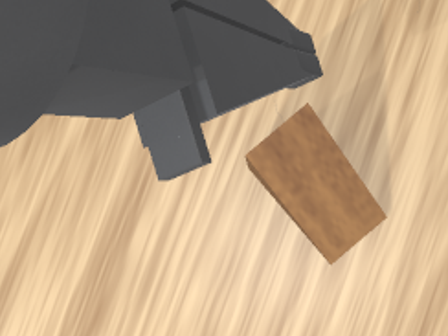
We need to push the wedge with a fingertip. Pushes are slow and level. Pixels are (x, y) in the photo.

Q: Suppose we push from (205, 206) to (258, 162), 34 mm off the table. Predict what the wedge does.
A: It slides, and turns clockwise by about 15° (seen from above).
